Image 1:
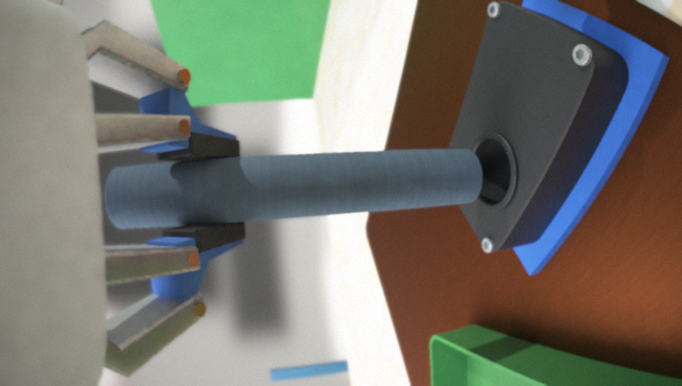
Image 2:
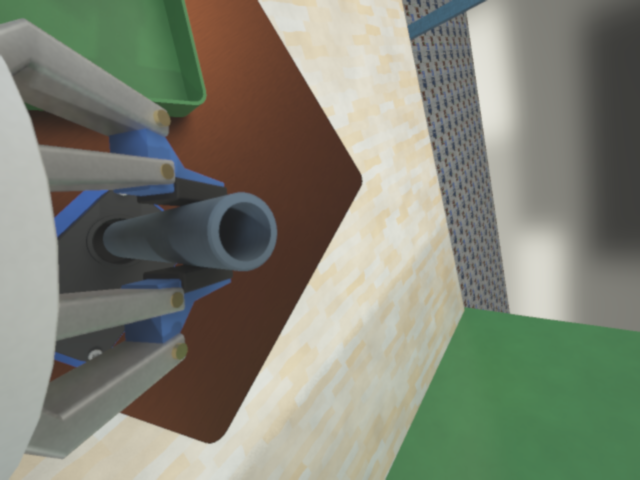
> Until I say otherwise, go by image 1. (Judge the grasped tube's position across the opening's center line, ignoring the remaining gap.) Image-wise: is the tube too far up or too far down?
Too far down
